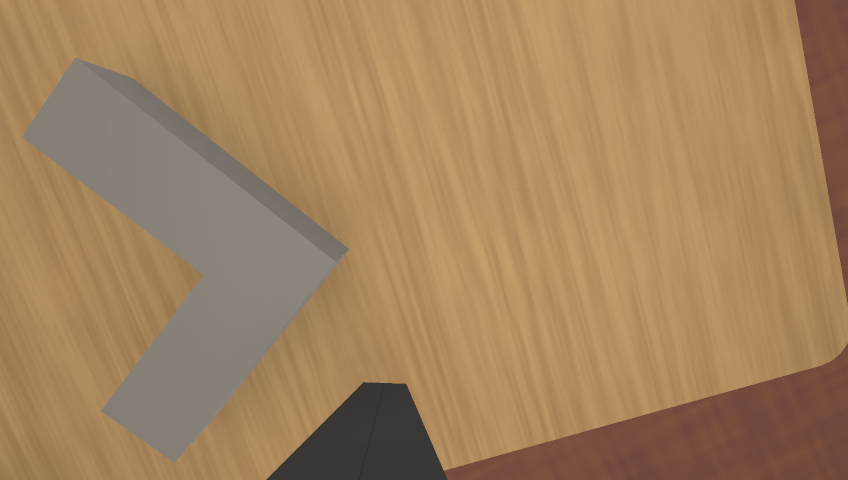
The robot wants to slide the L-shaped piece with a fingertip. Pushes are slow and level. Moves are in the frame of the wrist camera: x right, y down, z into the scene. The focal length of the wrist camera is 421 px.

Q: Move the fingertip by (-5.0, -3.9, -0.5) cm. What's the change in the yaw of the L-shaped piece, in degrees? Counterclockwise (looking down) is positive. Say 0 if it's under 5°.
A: 0

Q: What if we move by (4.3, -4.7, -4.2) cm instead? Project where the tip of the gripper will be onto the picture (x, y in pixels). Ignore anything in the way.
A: (567, 238)

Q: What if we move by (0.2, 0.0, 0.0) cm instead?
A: (391, 388)

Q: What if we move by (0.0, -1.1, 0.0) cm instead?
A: (385, 354)

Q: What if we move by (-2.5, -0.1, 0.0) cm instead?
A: (304, 384)
